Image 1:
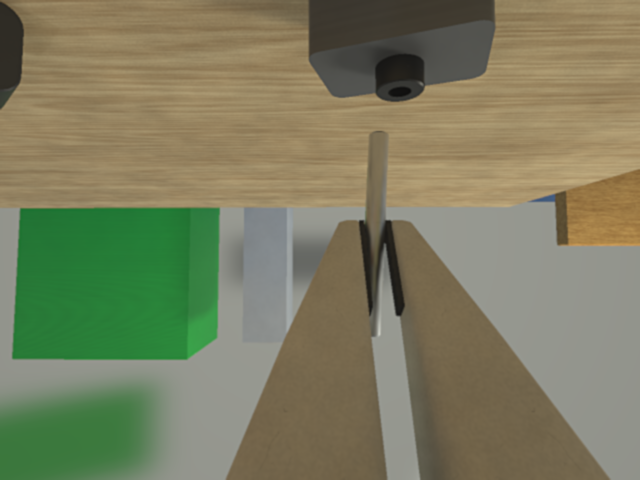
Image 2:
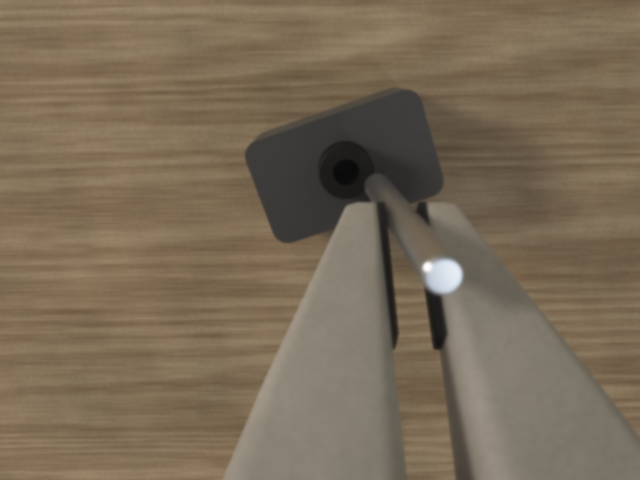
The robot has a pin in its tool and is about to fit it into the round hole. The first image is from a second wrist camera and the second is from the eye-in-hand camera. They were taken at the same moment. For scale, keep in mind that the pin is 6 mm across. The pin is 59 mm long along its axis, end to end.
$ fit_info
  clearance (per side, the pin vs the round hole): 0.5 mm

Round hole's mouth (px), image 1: (399, 92)
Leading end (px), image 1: (378, 134)
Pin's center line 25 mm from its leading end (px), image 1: (375, 216)
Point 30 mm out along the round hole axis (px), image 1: (401, 189)
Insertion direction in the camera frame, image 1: [0.00, -1.00, 0.06]
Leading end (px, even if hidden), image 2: (376, 185)
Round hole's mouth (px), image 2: (346, 172)
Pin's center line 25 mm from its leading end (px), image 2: (396, 212)
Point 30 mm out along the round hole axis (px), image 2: (353, 196)
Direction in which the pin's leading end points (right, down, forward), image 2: [-0.06, -0.29, 0.96]
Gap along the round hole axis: 13.3 mm
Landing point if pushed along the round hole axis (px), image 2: (371, 175)
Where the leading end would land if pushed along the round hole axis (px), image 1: (378, 90)
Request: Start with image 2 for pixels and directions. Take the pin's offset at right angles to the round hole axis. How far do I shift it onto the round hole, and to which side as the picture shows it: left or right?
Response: 6.6 mm to the left
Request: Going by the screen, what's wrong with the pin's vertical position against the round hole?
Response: It's low
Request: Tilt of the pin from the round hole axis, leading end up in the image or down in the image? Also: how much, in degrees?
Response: 1° up
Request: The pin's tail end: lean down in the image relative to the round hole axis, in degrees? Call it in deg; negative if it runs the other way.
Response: 1
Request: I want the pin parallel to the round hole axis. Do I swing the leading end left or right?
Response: Right
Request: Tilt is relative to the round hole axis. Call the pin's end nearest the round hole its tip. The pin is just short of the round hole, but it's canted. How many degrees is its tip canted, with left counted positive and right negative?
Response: +3°
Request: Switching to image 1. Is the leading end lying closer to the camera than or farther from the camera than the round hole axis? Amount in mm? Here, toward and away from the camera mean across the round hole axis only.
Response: 2.1 mm closer
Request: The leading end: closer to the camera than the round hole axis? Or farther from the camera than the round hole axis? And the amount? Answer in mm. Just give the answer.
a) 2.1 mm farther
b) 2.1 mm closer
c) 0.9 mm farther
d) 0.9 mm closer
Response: b
